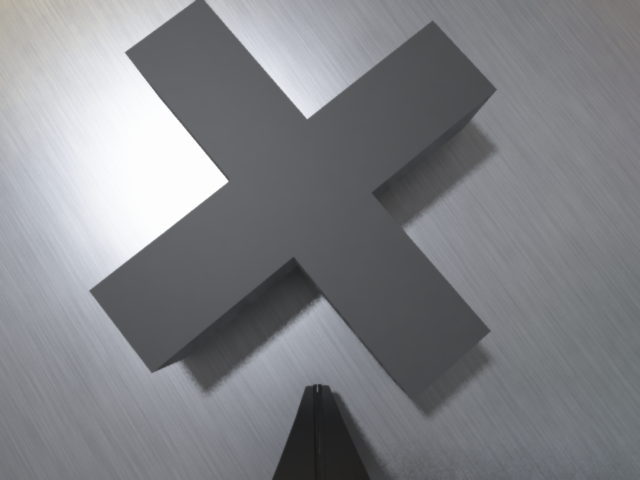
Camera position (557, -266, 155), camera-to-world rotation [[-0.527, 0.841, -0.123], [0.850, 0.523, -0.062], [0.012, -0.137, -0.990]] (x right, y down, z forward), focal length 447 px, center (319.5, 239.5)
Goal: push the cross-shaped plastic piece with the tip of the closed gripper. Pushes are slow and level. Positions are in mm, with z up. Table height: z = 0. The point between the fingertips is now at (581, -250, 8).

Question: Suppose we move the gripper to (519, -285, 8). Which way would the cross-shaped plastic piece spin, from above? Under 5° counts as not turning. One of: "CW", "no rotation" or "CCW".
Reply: CCW

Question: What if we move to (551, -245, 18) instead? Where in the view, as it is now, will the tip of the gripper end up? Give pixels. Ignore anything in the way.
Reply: (387, 320)

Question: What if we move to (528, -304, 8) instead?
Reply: (265, 167)

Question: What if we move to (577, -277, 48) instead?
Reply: (228, 348)

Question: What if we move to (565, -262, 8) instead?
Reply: (315, 328)
